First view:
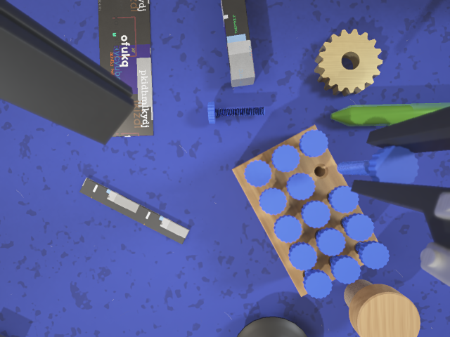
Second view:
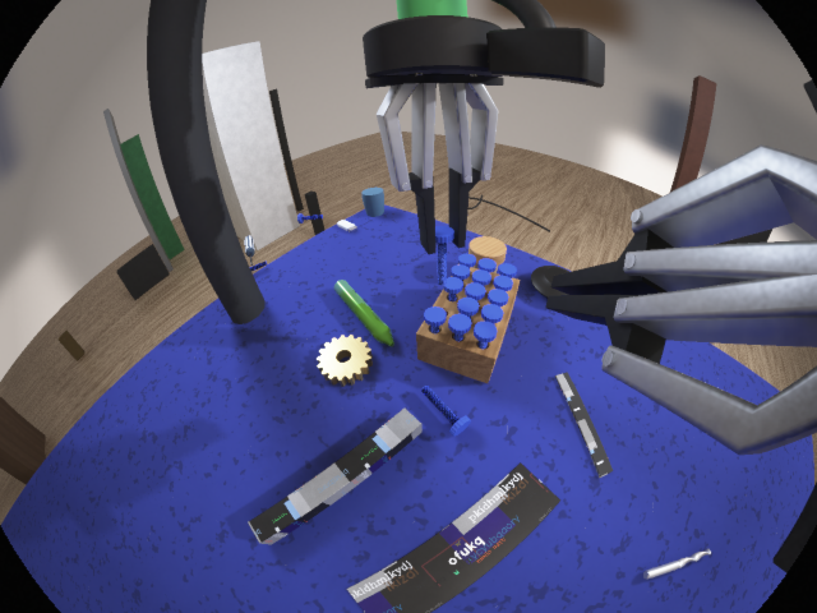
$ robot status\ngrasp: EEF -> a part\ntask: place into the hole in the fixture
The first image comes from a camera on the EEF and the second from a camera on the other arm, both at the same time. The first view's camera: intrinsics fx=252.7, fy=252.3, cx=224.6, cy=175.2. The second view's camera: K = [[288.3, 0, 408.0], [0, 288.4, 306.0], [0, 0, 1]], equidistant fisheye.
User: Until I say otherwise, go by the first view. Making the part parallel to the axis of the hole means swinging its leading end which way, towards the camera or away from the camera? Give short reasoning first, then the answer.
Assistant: If it were straight, the part would be seen about 23° from end-on
It's seen about 25° from end-on
Its back end leans 25 - 23 = 2° away from the camera, so its leading end points towards the camera
So: away
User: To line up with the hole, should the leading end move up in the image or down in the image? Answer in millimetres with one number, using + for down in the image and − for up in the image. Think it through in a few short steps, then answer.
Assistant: Leading end at (342, 168), hole at (320, 171)
Gap along the axis ≈ 35.8 mm
Pushed straight in, it lands at (322, 168)
Its miss has a component of 2.6 px up in the image
Scale that way ≈ 1.29 px/mm
Offset = 2.6 / 1.29 = 2.0 mm
So: 2.0
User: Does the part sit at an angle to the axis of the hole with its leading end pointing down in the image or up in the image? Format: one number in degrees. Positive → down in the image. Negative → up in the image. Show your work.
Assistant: Leading end at (342, 168)
30 mm back along its center line: (370, 167)
If it were straight, that would be at (368, 167)
The difference has a component of 0.6 px down in the image
At about 1.95 px/mm, that's 0.6 / 1.95 = 0.3 mm
Its back end leans asin(0.3 / 30) = 1° that way, so its leading end points up in the image
So: -1
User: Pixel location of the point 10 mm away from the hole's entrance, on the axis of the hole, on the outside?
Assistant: (325, 171)
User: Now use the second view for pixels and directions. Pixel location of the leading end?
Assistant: (442, 283)
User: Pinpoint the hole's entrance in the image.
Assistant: (444, 312)
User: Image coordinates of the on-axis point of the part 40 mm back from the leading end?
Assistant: (442, 242)
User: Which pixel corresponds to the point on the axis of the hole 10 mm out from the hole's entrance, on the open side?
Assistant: (444, 304)
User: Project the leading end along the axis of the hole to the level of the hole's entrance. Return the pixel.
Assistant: (441, 312)
